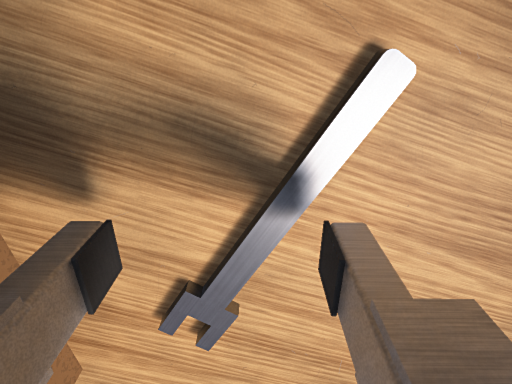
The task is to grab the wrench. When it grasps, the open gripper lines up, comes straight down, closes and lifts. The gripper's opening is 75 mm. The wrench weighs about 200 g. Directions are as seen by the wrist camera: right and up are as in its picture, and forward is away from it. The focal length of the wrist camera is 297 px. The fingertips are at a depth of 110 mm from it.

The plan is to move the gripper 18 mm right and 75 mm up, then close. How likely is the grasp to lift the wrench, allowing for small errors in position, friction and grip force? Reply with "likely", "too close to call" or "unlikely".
unlikely

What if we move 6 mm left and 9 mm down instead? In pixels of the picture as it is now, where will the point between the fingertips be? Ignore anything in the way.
(203, 268)

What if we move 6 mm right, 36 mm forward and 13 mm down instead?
(240, 259)
